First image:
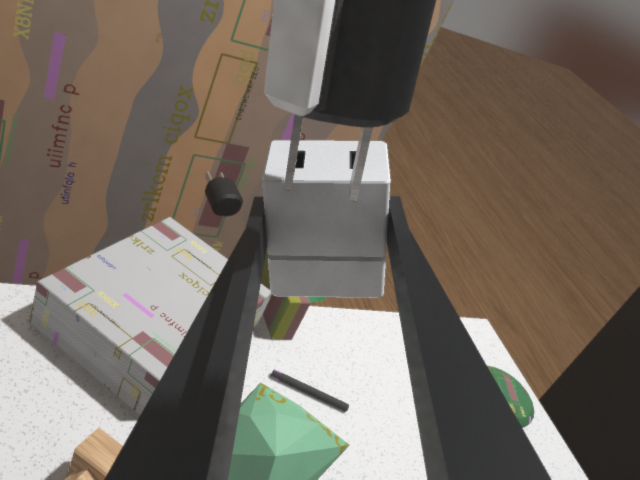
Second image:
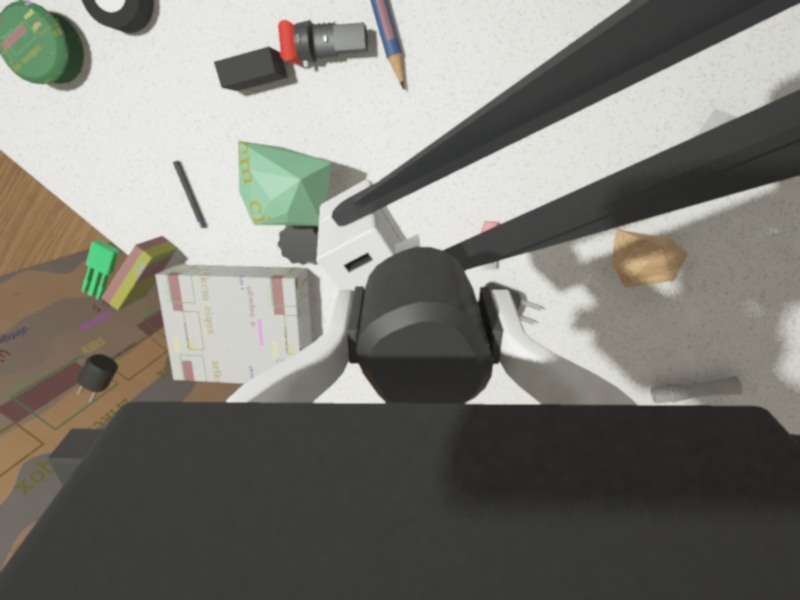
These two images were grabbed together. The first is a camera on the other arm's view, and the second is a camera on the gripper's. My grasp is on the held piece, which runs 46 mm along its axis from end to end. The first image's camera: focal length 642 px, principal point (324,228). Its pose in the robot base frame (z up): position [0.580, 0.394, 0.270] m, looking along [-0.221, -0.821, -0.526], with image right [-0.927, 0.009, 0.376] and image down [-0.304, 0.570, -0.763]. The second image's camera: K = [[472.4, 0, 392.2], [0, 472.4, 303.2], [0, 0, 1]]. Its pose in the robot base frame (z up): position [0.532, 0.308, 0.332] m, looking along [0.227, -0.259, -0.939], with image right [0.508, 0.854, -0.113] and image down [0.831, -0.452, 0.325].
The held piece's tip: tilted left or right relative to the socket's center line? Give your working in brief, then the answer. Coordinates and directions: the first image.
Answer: Tip at (320,188)
30 mm back along its center line: (348,37)
If it were straight, that would be at (318,36)
The difference has a component of 29.1 px right
At about 5.89 px/mm, that's 29.1 / 5.89 = 4.9 mm
Its back end leans asin(4.9 / 30) = 9° that way, so its tip points left
Answer: left
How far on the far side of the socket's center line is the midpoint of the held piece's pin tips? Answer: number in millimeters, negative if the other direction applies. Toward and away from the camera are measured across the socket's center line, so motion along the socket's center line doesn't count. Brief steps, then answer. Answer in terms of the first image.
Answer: The first image: tip at (320,188), socket at (327,159)
The second image: tip at (418,260), socket at (370,279)
Let g be the gap along the axis, d the offset away from the first image's camera, and s the offset to the right in the first image
s ≈ -1.3 mm
In the first image it looks -5.7 mm out along the axis: 0.88 g + 0.48 d = -5.7
In the second image it looks 13.3 mm across the axis (right is positive): -0.88 d - 0.47 s = 13.3
Solving: g = 1.4 mm, d = -14.4 mm
Answer: -14.4
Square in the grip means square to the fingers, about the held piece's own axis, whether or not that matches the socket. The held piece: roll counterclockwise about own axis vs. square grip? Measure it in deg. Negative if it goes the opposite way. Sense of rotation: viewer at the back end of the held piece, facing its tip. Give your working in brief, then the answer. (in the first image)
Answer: Across its tip, its midline runs from (285,183) to (356,194)
Square in the fingers, that would run from (290,175) to (352,202)
So it's rolled about 28° counterclockwise
Answer: 28
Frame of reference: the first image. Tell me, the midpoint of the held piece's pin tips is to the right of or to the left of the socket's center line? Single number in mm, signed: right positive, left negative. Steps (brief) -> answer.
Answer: Tip at (320,188), socket at (327,159)
Gap along the axis ≈ 1.3 mm
Pushed straight in, it lands at (321,194)
Its miss has a component of 6.5 px left
Scale that way ≈ 4.85 px/mm
Offset = 6.5 / 4.85 = 1.3 mm
Answer: -1.3
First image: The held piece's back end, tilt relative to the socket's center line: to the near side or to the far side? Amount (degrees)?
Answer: 2° to the far side
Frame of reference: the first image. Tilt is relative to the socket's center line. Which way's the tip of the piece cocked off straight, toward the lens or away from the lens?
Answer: Toward
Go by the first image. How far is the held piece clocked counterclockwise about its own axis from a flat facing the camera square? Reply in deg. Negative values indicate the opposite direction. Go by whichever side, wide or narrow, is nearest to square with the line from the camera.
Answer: 2
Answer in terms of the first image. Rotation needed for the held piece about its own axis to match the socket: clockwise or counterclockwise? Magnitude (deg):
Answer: 1° counterclockwise
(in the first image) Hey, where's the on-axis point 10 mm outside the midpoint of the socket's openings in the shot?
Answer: (326,116)
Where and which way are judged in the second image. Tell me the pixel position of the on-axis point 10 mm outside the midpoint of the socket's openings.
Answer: (372,301)
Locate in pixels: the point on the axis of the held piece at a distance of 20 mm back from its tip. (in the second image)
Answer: (421,298)
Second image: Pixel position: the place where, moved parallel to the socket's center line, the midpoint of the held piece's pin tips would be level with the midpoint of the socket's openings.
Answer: (417,257)
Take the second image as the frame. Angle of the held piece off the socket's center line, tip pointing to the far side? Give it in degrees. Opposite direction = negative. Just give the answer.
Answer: 8
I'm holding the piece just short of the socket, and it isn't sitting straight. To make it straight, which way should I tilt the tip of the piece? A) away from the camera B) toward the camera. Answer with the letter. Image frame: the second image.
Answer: B
